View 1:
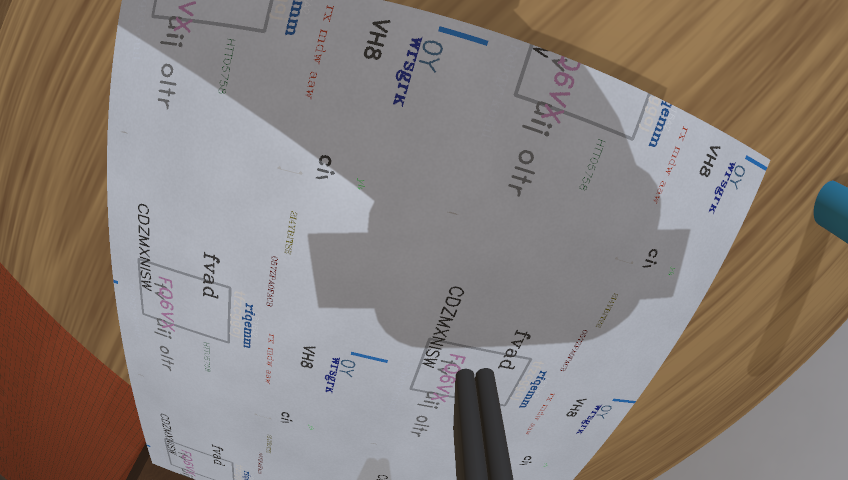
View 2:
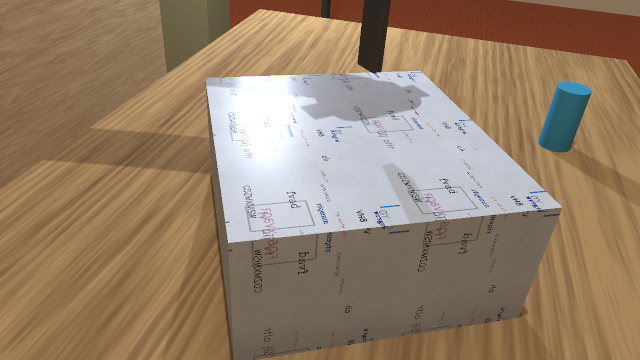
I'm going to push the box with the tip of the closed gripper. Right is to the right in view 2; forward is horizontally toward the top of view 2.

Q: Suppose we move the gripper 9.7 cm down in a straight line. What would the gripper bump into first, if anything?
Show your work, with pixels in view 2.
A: Path of the gripper's tip: (369, 67) to (356, 177)
Height above the table: 13.1 cm to 3.4 cm
After 3.6 cm, a finger hits the box at (371, 116).
Answer: The box
